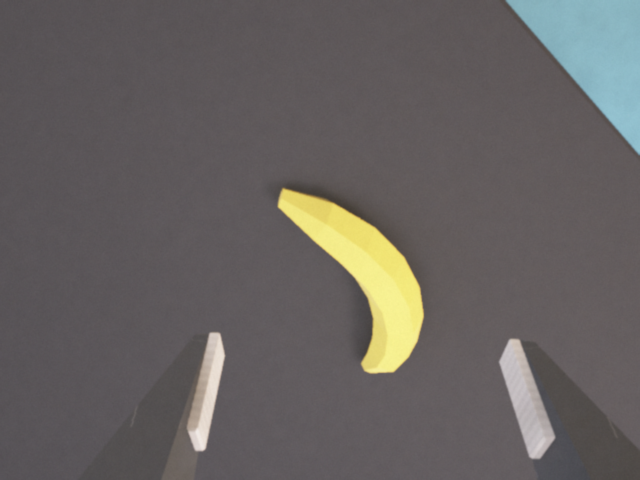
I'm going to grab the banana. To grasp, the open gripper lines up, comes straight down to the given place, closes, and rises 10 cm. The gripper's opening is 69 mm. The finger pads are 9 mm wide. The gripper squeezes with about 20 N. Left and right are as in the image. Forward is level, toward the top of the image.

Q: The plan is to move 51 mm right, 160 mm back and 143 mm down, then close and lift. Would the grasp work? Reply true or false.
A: true

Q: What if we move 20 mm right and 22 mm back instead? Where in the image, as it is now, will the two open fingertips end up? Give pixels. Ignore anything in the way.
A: (304, 391) and (555, 397)

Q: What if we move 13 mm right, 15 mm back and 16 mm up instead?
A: (273, 435) and (560, 442)

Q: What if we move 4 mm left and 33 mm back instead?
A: (224, 411) and (460, 416)

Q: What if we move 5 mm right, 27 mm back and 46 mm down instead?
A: (270, 283) and (462, 287)

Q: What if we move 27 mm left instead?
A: (113, 341) and (393, 347)

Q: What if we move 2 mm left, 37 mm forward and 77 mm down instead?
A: (242, 73) and (460, 77)

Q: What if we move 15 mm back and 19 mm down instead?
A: (240, 320) and (473, 325)
